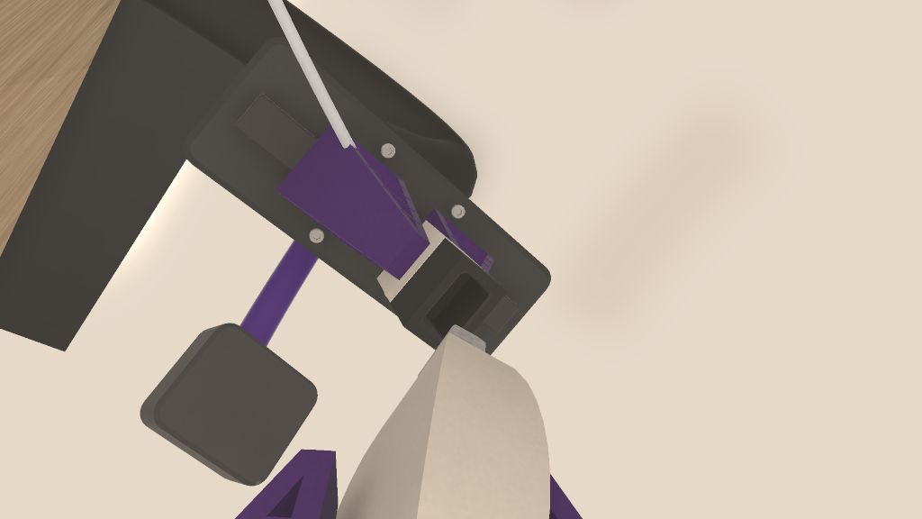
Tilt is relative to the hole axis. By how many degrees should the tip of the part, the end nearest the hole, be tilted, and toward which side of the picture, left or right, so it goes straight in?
21° to the left
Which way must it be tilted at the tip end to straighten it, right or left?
left
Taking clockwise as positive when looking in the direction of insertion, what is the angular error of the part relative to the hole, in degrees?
-12°
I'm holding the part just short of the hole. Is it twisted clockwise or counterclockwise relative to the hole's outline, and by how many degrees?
Counterclockwise, 12 degrees.
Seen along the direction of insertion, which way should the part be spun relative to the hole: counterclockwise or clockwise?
It should be spun clockwise.
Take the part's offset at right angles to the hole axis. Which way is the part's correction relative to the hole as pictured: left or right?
Right
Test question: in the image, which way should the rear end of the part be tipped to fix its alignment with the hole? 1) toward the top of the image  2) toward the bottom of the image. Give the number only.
1
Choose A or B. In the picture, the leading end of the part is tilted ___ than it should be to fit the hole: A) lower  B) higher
B
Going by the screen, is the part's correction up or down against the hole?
The correction is down on the screen.
